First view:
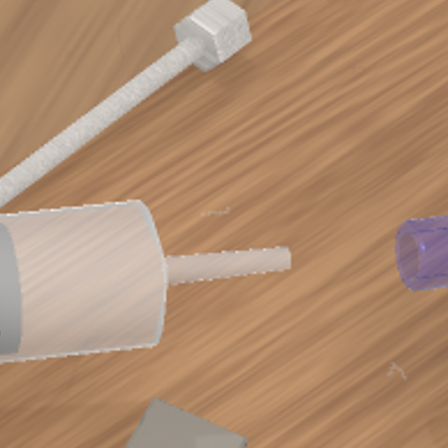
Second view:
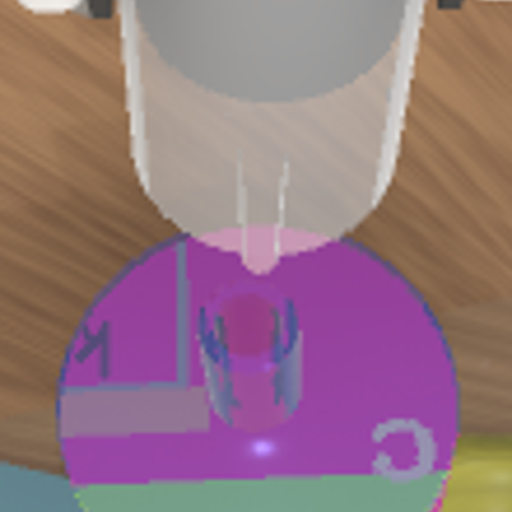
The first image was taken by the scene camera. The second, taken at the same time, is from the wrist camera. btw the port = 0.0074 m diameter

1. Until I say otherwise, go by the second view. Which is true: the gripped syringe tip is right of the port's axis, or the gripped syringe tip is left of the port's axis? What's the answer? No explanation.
right

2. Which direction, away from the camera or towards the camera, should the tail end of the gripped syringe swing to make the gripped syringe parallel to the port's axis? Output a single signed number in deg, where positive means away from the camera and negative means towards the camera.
-3

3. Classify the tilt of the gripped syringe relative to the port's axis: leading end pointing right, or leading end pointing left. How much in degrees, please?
left, 3 degrees

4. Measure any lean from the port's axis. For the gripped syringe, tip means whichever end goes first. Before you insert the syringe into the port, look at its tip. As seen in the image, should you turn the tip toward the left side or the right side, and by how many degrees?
The right side, 3 degrees

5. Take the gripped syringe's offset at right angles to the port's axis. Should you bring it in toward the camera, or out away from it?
Out away from it

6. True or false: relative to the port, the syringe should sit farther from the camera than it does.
True
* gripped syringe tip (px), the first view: [287, 257]
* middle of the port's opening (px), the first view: [408, 255]
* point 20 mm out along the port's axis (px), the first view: [288, 270]
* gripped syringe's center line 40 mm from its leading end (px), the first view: [39, 284]
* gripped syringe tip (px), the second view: [259, 257]
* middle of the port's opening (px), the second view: [247, 324]
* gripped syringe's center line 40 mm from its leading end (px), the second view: [269, 25]
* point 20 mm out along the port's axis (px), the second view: [239, 251]
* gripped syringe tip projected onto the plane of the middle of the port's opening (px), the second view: [265, 330]
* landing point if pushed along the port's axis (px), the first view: [405, 243]

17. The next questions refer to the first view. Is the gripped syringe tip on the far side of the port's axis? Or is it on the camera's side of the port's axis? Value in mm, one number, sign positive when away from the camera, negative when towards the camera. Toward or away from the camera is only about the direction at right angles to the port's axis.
+0.6

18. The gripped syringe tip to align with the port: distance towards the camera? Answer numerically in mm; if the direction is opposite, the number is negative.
+0.6

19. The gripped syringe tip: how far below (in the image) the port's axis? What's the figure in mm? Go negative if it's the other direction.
-2.0

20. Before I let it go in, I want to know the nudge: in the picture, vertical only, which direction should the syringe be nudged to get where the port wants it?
Down
